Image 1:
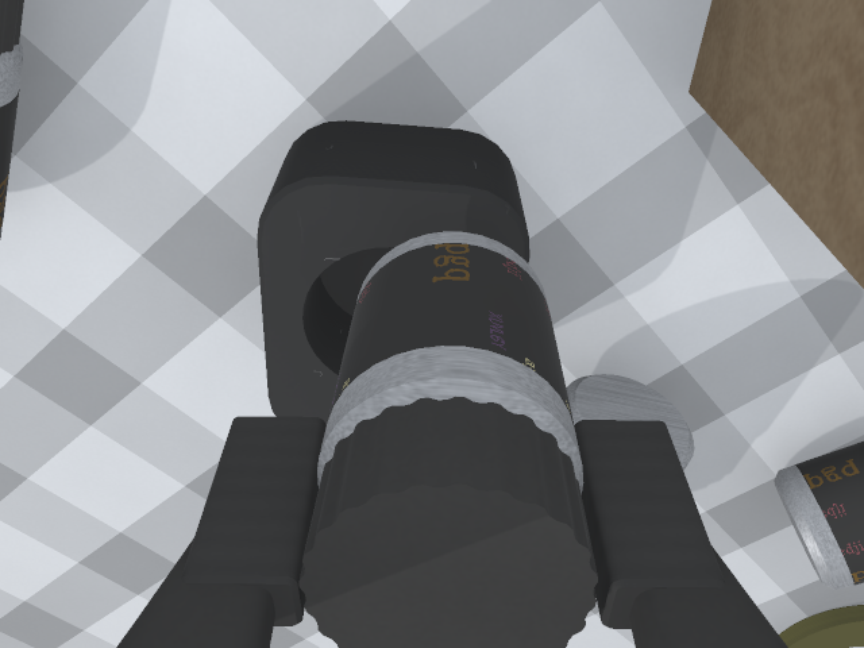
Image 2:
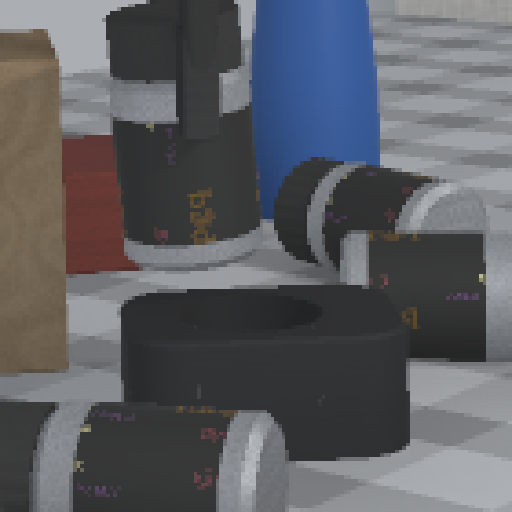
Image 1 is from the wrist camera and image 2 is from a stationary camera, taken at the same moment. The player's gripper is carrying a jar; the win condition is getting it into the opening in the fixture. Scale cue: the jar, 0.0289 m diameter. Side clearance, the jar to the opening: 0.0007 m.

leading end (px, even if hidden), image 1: (451, 313)
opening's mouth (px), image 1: (390, 324)
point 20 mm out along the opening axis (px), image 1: (384, 401)
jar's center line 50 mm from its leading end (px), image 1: (448, 579)
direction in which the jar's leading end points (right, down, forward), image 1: [0.03, -0.52, 0.85]
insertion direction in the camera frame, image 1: [0.00, -0.59, 0.81]
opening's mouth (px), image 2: (249, 312)
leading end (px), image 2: (195, 254)
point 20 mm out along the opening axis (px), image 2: (247, 217)
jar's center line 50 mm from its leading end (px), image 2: (172, 18)
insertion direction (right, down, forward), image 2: [0.03, 0.99, 0.15]
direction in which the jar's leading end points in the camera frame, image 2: [0.10, 0.98, 0.18]
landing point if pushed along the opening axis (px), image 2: (196, 303)
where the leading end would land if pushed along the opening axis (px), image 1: (450, 277)
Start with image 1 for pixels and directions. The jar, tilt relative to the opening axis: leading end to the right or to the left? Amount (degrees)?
right, 2 degrees
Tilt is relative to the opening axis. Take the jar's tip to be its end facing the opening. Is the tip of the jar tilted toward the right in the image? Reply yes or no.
yes
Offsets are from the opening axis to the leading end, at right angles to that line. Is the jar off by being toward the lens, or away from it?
Toward the lens, 9.7 mm.
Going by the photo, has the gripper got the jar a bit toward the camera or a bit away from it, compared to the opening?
A bit toward the camera, 9.7 mm.
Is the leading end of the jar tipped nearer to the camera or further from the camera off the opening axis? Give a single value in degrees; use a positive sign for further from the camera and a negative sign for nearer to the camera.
4
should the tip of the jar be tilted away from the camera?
no
